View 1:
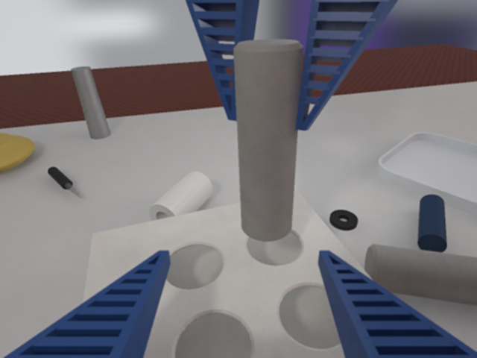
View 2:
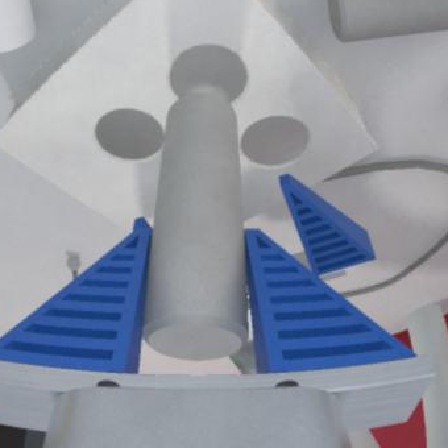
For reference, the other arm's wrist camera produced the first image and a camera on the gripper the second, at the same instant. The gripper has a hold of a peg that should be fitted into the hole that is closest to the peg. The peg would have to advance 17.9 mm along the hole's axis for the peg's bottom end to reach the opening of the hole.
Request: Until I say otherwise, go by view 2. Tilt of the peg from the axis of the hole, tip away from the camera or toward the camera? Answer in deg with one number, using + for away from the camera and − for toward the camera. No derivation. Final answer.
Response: 2

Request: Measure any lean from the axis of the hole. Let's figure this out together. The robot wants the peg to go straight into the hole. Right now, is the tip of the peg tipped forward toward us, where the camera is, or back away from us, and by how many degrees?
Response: Back away from us, 2 degrees.

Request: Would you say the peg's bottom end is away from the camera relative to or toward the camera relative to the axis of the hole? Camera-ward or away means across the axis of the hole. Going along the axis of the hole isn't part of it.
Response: away
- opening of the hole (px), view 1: x=274, y=243
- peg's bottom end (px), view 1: x=266, y=227
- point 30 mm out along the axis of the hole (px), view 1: x=275, y=205
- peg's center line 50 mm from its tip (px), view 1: x=267, y=147
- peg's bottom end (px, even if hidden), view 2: x=201, y=118
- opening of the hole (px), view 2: x=208, y=80
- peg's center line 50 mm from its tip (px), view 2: x=199, y=211
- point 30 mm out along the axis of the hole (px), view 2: x=209, y=125
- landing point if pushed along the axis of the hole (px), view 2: x=201, y=92
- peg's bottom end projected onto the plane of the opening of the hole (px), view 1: x=265, y=249

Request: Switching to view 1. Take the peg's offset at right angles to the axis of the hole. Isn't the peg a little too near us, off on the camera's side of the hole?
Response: Yes

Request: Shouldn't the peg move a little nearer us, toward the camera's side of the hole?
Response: No
